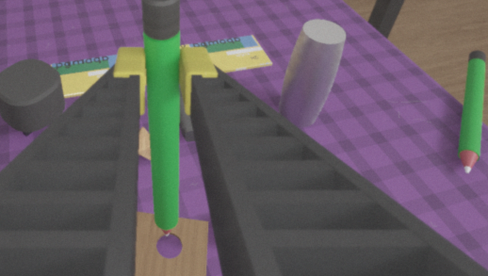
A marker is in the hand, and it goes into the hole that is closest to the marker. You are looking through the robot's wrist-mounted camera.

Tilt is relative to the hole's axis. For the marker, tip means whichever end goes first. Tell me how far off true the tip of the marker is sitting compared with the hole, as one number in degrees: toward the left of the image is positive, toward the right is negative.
-3°
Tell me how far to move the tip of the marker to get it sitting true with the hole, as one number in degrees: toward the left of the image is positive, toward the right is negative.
3°
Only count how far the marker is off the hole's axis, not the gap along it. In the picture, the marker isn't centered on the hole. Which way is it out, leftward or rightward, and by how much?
Leftward, 1.7 mm
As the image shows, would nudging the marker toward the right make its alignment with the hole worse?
No
